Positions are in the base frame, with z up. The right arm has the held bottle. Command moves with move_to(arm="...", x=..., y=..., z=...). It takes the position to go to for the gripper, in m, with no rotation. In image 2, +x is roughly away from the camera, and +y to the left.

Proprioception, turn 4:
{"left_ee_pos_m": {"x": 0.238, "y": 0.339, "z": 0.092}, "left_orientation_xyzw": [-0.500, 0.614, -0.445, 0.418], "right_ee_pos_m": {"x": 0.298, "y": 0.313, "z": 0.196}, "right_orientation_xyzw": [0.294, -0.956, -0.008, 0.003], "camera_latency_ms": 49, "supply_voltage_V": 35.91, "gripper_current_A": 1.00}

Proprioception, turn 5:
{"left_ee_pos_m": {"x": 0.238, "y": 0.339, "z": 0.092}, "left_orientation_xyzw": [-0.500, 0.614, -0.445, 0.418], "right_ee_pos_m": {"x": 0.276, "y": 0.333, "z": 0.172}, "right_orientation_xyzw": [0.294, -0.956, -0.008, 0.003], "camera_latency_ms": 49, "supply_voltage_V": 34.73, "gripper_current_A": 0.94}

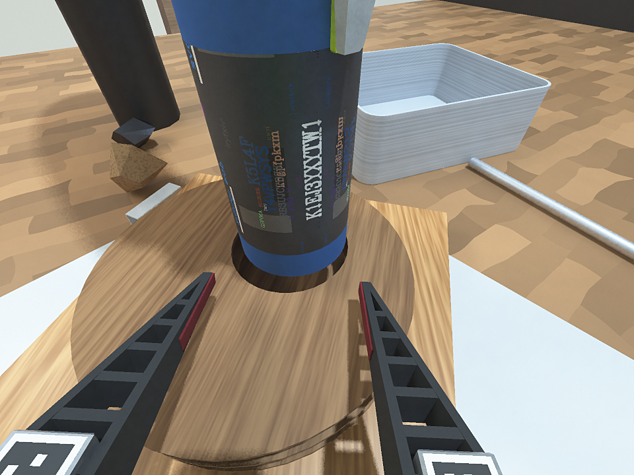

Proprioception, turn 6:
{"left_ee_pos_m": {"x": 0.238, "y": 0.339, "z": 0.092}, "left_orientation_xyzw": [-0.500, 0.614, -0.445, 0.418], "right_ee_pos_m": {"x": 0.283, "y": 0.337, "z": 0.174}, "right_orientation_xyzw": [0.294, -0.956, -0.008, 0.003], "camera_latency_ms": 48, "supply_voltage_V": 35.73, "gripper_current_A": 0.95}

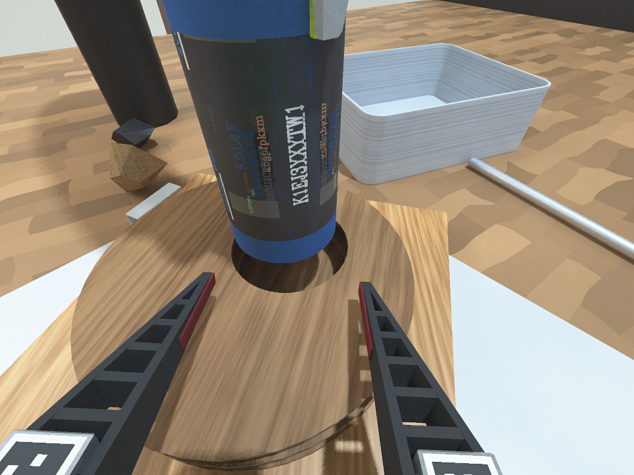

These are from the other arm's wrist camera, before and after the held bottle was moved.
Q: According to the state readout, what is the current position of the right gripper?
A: {"x": 0.283, "y": 0.337, "z": 0.174}

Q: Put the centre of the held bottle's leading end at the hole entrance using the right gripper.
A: move_to(arm="right", x=0.275, y=0.335, z=0.168)

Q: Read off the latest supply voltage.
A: 35.73 V
